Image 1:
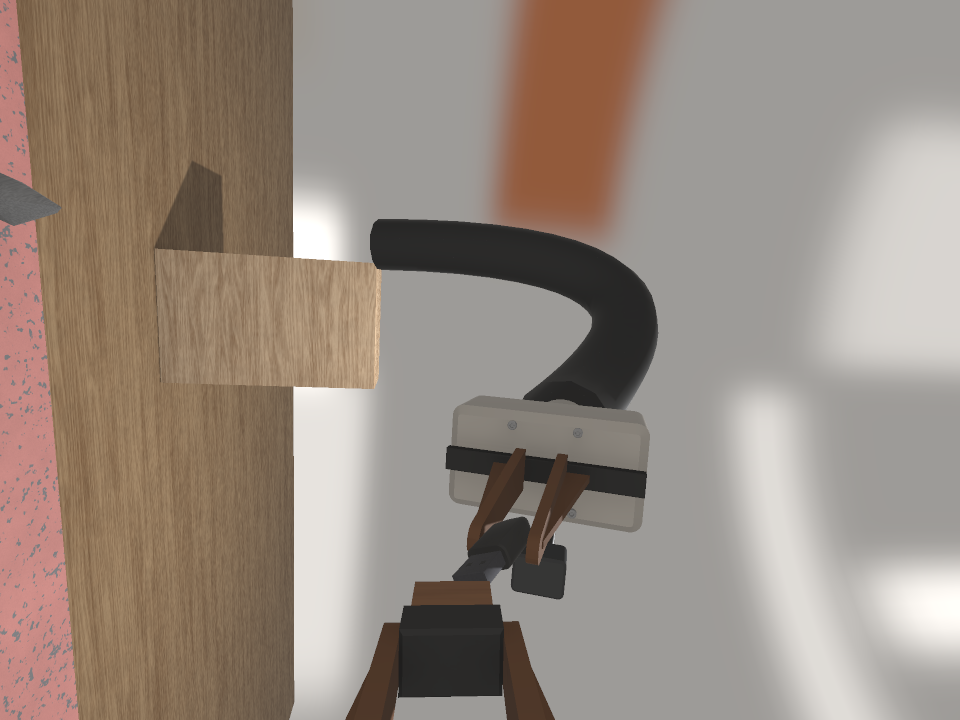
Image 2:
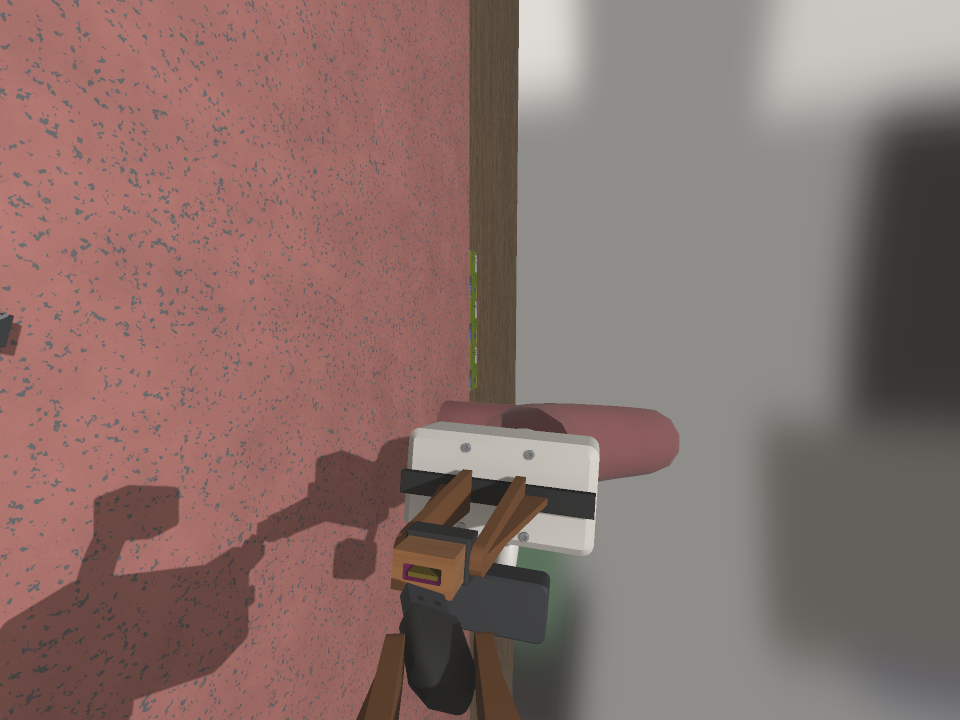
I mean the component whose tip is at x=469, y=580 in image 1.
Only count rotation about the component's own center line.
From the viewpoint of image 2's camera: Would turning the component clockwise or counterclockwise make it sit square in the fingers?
counterclockwise
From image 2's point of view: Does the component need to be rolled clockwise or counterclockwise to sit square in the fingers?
counterclockwise
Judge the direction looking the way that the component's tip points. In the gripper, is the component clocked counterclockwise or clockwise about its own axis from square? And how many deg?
27 deg clockwise
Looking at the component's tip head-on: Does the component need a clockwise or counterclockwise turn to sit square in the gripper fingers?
clockwise
